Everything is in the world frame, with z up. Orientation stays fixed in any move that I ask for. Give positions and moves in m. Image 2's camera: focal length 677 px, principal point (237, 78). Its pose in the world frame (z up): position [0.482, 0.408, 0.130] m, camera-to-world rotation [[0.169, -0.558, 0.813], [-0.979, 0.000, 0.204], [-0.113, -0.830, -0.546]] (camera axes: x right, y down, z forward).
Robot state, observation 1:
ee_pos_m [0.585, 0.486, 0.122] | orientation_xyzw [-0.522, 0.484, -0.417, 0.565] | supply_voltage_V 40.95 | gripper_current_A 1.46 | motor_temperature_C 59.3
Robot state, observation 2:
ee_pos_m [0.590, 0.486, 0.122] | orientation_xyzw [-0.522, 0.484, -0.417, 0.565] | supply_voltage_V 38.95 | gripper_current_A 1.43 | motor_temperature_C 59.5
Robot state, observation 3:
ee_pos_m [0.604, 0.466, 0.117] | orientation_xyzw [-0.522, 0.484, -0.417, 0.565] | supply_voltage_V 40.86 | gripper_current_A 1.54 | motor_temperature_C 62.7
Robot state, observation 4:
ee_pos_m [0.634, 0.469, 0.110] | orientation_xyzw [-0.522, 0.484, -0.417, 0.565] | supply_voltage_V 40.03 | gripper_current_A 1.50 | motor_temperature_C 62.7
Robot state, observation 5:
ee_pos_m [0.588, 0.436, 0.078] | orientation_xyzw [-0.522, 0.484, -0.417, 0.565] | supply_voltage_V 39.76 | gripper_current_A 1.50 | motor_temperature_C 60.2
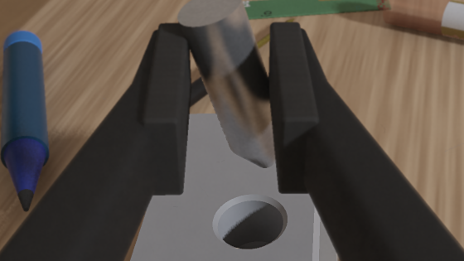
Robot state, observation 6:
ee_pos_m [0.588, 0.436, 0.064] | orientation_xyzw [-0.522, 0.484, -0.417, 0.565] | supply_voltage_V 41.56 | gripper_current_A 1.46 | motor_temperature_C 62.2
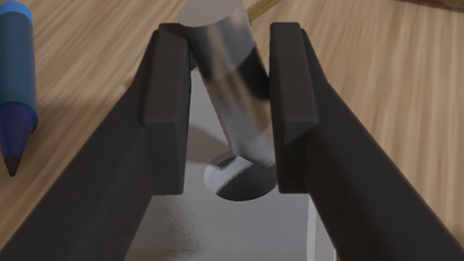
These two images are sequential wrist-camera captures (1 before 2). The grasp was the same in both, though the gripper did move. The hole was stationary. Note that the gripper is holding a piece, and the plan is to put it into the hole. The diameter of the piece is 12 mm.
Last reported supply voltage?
41.56 V

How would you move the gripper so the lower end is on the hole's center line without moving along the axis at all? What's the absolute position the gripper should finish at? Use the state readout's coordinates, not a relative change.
[0.587, 0.441, 0.064]

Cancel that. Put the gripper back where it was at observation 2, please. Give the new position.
[0.590, 0.486, 0.122]
